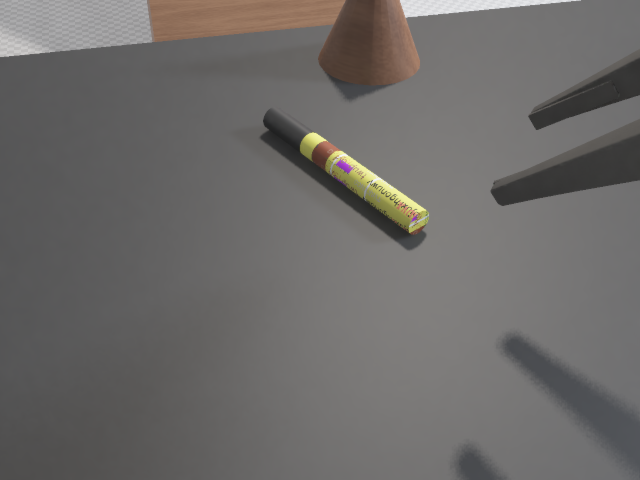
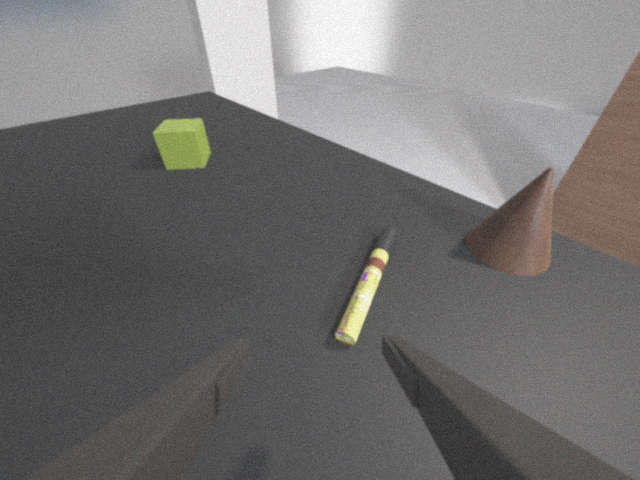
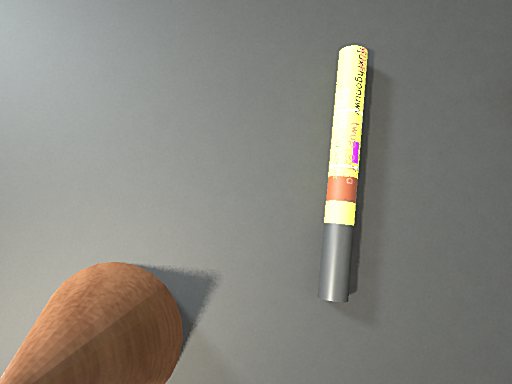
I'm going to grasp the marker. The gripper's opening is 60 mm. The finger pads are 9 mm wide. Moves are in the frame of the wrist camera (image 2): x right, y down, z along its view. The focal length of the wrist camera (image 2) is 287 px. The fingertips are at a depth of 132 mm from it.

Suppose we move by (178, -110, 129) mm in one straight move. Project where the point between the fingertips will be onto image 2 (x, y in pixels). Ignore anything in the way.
(513, 172)

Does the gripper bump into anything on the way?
Yes.

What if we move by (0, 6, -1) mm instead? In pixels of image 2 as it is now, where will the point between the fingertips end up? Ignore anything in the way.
(316, 360)

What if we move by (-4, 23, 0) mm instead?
(308, 395)

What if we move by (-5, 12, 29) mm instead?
(308, 347)

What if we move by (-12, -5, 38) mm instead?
(296, 313)

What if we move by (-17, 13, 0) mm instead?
(280, 373)

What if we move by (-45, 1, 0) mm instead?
(218, 348)

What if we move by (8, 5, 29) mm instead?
(331, 335)
